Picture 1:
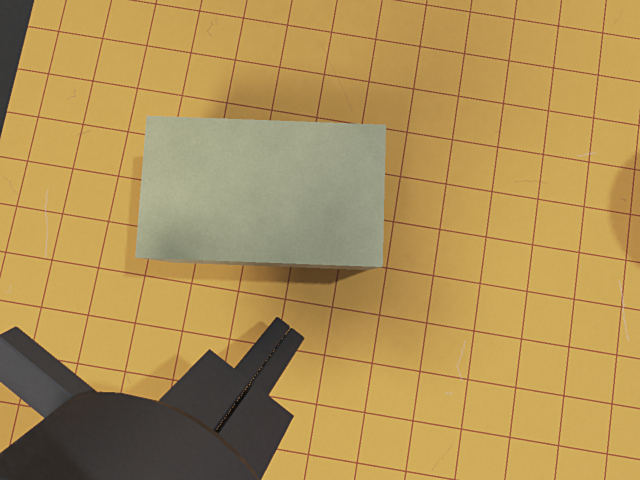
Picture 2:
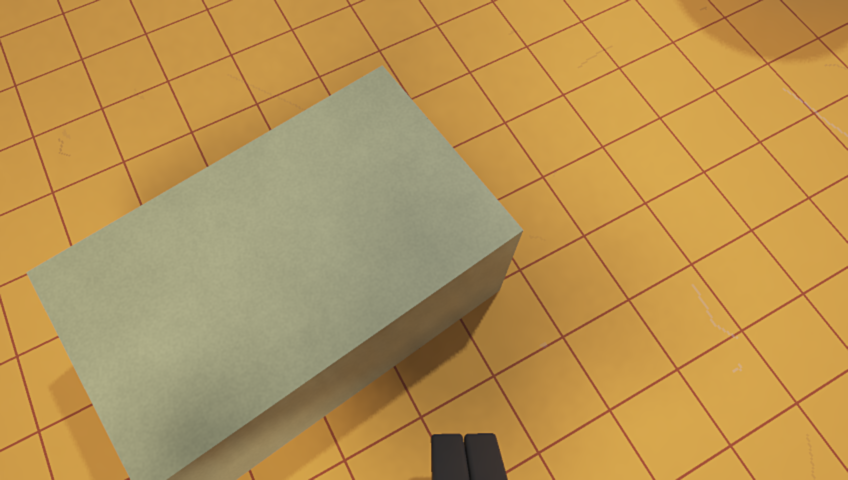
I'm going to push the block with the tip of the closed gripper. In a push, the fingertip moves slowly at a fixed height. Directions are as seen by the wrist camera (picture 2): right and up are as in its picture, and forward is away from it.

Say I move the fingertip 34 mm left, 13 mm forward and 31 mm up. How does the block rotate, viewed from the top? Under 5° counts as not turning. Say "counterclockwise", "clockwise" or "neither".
neither

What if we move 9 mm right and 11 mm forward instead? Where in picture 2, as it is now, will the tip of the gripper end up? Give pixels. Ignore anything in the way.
(494, 434)
